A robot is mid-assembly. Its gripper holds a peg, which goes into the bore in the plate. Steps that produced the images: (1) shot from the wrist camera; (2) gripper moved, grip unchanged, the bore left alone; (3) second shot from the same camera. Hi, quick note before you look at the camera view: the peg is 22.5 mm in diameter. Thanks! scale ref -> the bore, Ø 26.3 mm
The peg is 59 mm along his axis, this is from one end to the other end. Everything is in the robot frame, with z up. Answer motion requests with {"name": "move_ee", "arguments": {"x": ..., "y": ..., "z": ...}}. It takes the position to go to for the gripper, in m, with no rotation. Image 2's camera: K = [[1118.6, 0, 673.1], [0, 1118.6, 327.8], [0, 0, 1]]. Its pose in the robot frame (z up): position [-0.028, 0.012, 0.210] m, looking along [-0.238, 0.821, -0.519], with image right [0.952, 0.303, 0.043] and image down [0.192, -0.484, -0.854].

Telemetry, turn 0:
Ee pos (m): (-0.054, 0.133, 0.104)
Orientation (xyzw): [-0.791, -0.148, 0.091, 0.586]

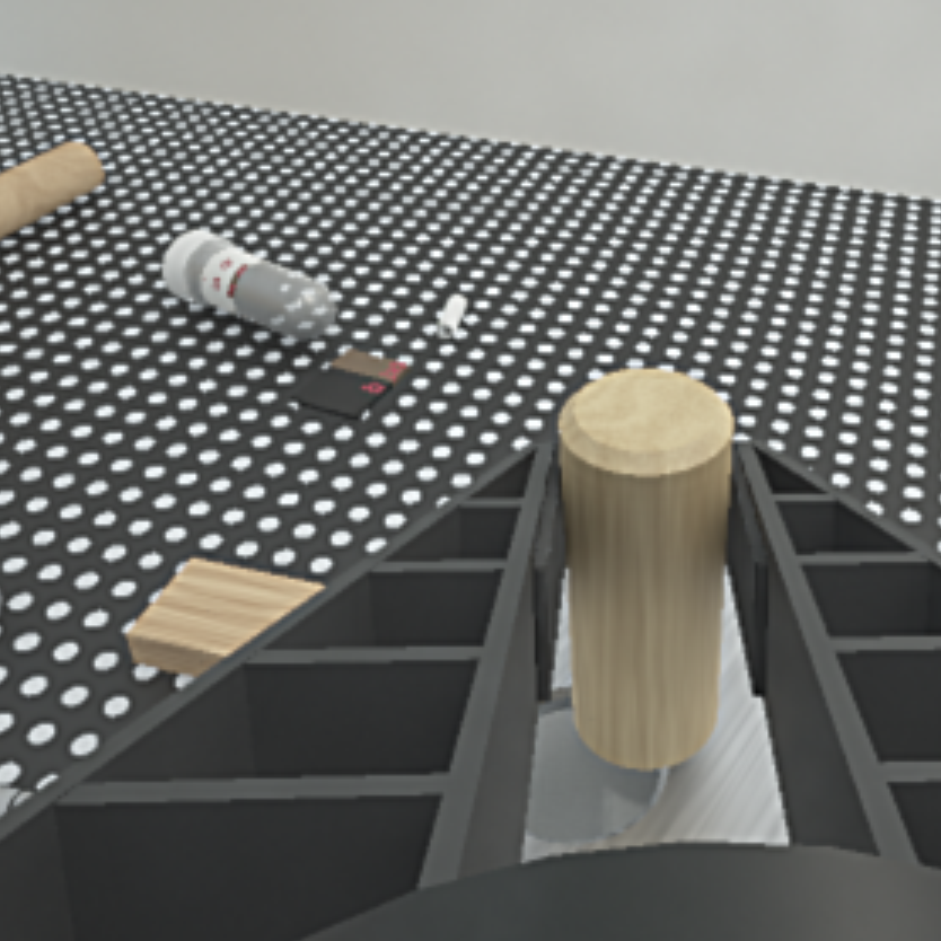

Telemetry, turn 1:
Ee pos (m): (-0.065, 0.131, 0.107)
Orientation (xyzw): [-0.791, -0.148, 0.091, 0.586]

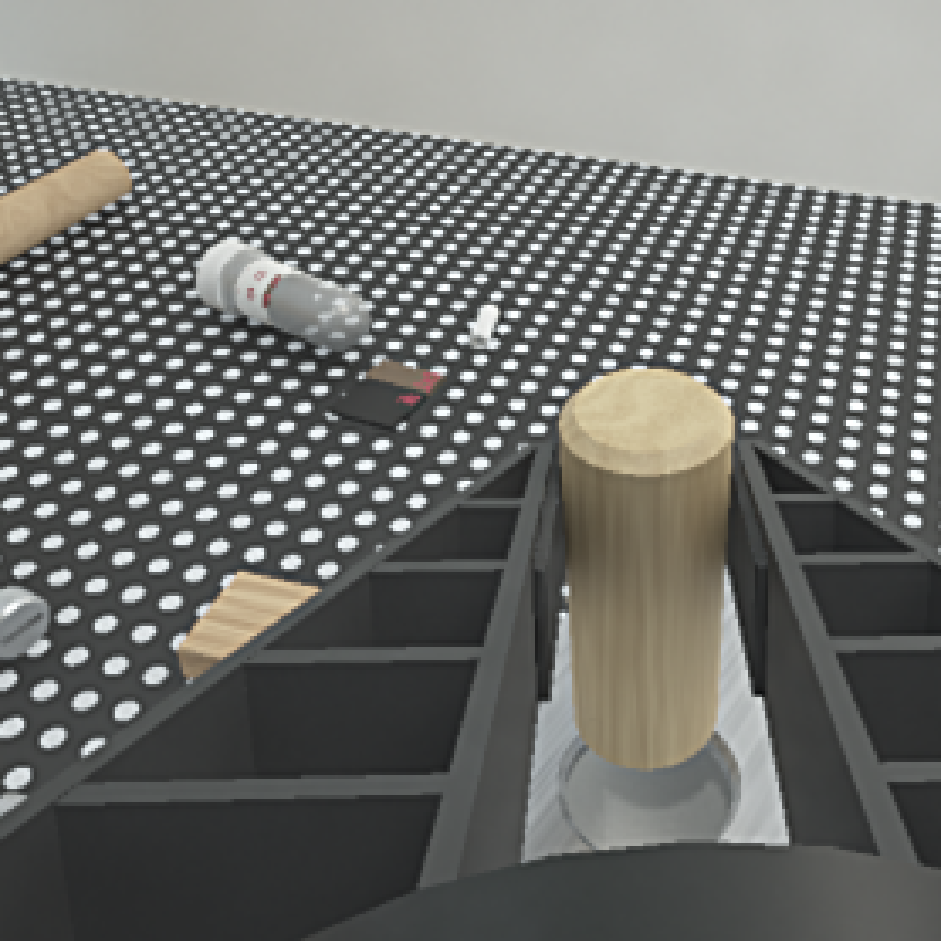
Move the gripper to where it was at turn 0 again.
{"name": "move_ee", "arguments": {"x": -0.054, "y": 0.133, "z": 0.104}}

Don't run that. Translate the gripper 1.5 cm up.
{"name": "move_ee", "arguments": {"x": -0.065, "y": 0.131, "z": 0.122}}
